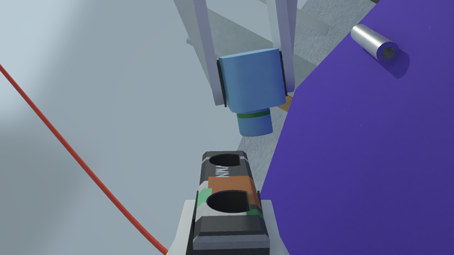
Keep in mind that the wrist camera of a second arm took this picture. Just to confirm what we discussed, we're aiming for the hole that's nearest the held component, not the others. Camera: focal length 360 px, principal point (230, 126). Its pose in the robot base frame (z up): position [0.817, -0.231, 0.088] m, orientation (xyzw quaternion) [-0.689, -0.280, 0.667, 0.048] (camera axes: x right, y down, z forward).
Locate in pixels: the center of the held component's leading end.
(259, 131)
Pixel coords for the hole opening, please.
(228, 159)
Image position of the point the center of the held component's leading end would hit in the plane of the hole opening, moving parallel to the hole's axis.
(258, 159)
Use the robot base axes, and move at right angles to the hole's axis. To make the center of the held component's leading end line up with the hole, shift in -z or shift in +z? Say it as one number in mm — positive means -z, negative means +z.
-14
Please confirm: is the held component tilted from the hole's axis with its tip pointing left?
no
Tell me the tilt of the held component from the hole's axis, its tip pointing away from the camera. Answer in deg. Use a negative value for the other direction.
0
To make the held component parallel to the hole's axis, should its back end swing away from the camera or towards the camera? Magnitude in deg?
0°
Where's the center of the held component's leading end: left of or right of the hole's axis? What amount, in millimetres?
right, 16 mm
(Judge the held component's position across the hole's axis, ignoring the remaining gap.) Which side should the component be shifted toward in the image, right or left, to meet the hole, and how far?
Left, 16 mm
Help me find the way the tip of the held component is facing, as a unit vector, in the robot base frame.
[0.09, -0.80, -0.60]
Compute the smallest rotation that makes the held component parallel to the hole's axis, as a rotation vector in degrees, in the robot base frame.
[-9, -1, -1]
